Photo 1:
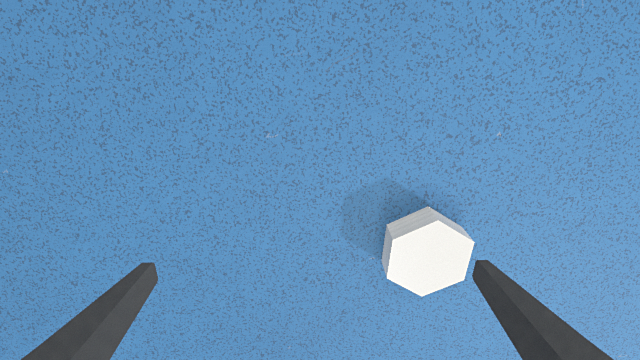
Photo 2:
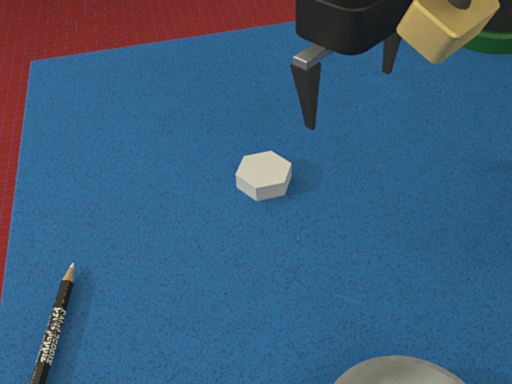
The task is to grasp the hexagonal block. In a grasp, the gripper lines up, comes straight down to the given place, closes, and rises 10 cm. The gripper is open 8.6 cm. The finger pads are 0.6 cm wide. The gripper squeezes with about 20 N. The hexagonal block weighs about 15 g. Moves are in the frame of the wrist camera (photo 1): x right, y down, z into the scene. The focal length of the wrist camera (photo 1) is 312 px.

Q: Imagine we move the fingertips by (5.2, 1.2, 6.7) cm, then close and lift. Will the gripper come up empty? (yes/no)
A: no
